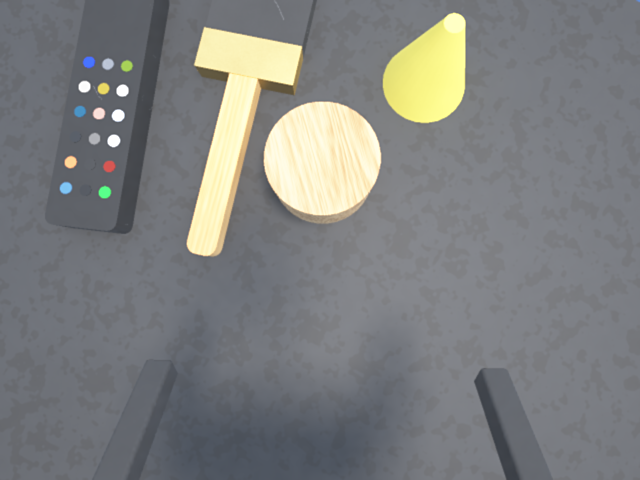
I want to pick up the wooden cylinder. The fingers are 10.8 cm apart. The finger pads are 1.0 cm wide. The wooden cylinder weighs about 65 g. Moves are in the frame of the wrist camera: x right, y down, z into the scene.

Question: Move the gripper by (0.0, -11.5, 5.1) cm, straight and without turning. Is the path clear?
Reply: Yes.

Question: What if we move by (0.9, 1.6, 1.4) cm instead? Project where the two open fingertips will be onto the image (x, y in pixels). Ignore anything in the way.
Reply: (213, 393) and (483, 401)

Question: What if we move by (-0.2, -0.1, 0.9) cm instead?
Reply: (181, 354) and (461, 361)

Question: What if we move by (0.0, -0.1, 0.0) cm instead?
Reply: (175, 365) and (476, 372)

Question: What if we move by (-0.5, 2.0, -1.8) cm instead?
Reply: (137, 451) and (487, 462)

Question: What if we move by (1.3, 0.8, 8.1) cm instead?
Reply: (253, 330) and (436, 335)

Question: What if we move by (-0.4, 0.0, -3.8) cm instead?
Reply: (99, 421) and (530, 433)
